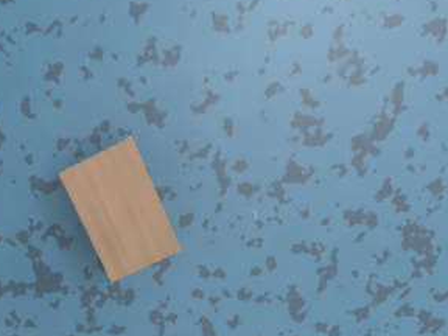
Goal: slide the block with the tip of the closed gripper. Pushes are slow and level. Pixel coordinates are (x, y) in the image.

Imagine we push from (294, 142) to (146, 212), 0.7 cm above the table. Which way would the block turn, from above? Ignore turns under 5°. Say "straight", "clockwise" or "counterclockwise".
clockwise
